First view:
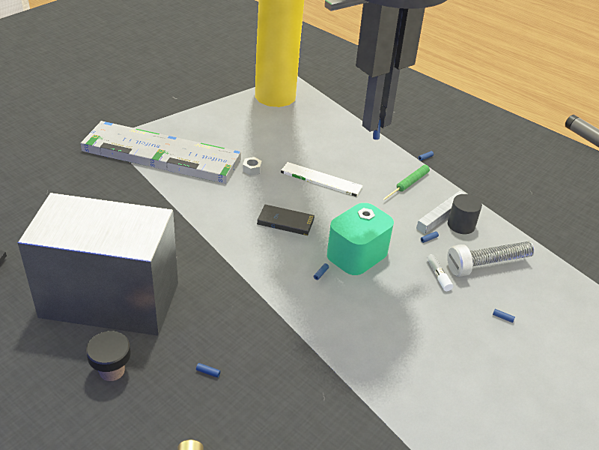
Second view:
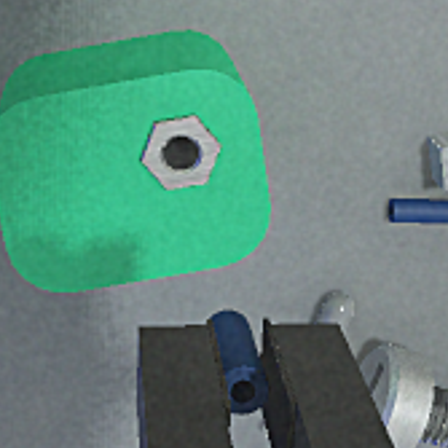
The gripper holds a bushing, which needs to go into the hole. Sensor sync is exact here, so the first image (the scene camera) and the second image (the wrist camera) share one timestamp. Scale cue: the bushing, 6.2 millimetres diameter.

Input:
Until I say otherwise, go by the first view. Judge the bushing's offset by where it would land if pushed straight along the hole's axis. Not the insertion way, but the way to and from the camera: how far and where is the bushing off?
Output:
2.1 mm too far from the camera
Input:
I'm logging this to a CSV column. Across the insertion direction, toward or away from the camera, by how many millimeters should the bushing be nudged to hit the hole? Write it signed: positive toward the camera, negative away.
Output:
2.1
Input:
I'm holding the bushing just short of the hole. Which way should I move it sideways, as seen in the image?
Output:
Right.
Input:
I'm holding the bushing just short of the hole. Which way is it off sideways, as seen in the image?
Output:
Left.
